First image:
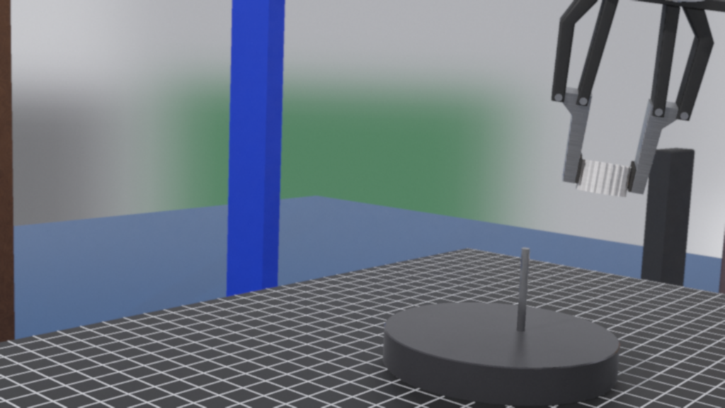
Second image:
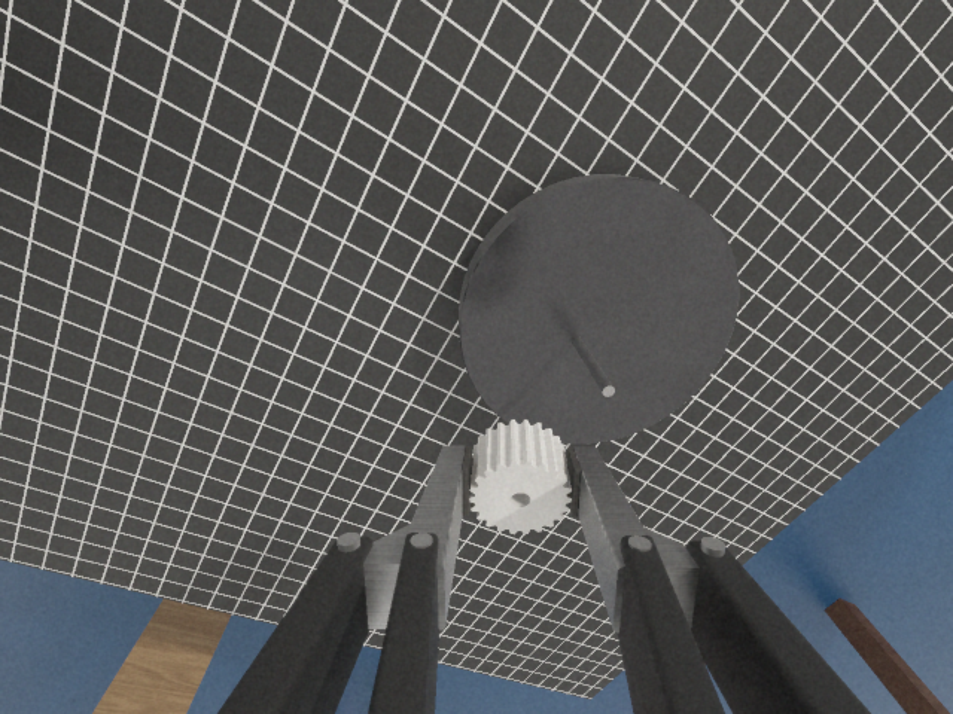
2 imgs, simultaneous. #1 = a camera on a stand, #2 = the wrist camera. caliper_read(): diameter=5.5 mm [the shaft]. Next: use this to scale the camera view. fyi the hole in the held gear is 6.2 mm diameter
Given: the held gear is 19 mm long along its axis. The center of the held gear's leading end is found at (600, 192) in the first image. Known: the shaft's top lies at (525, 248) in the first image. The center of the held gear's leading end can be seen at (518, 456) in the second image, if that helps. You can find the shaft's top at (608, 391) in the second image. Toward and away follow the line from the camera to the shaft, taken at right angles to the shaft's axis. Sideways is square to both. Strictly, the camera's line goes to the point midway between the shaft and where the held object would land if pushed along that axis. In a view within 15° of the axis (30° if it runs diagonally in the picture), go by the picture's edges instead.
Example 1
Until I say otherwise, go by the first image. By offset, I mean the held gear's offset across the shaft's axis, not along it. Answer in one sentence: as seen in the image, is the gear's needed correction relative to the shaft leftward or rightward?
Its needed correction is leftward.
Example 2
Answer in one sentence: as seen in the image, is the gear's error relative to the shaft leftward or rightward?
Its error is rightward.
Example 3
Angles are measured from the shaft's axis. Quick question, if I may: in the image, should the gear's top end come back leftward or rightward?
It should come back 6° leftward.
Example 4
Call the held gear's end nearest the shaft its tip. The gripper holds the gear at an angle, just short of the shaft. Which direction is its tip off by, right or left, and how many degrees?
Left, 6 degrees
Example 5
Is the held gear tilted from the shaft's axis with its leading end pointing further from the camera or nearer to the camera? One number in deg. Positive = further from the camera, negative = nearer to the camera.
-4
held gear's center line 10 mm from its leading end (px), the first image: (603, 177)
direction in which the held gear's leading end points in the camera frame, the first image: [-0.15, 0.98, 0.08]
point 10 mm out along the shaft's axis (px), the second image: (616, 403)
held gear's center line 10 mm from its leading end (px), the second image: (519, 477)
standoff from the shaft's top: 39.4 mm
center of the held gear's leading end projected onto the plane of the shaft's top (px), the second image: (505, 396)
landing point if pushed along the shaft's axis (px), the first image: (596, 253)
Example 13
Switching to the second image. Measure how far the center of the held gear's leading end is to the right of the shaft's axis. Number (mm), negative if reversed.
-41.3
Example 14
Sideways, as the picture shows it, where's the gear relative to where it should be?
Too far left
